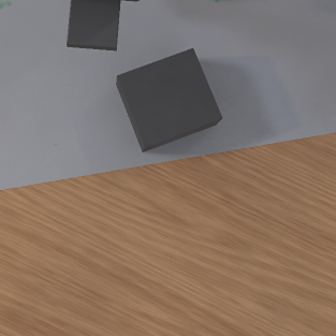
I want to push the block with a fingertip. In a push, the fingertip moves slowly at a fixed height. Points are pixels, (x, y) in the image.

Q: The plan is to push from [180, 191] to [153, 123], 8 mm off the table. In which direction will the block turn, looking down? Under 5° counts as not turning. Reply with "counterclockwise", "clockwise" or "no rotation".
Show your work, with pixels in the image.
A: In the image, it goes mostly up.
The center of mass is at [167, 100].
The push's line passes left of the center of mass.
Pushing up, left of the center of mass, turns it clockwise.
Answer: clockwise
